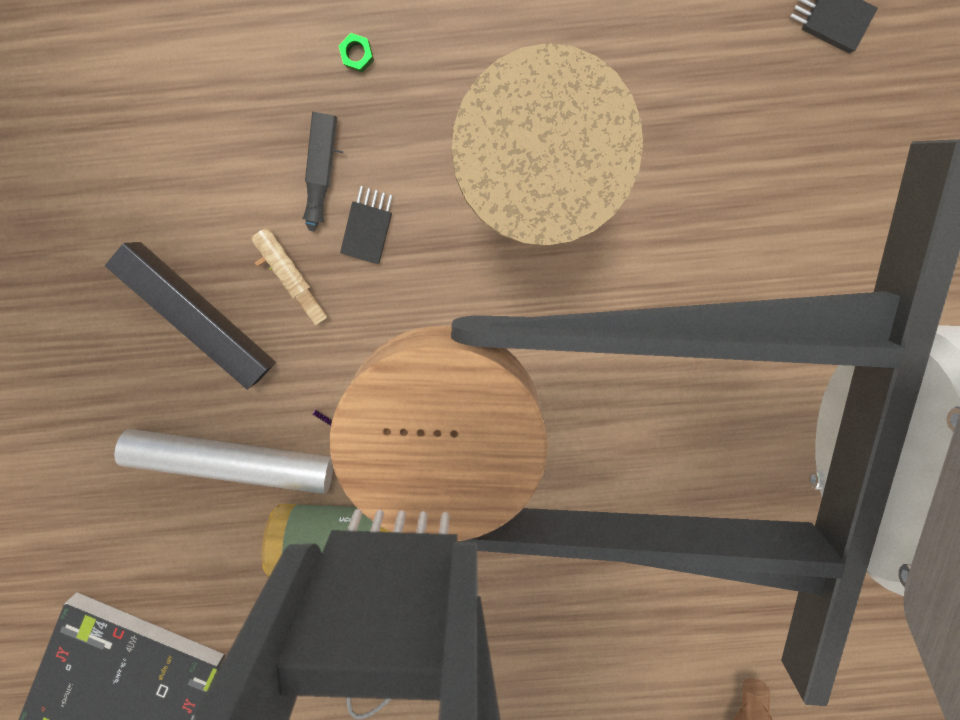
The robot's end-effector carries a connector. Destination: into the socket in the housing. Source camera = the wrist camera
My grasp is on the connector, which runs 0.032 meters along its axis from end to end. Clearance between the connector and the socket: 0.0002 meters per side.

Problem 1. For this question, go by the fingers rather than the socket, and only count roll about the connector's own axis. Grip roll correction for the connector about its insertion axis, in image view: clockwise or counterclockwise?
counterclockwise
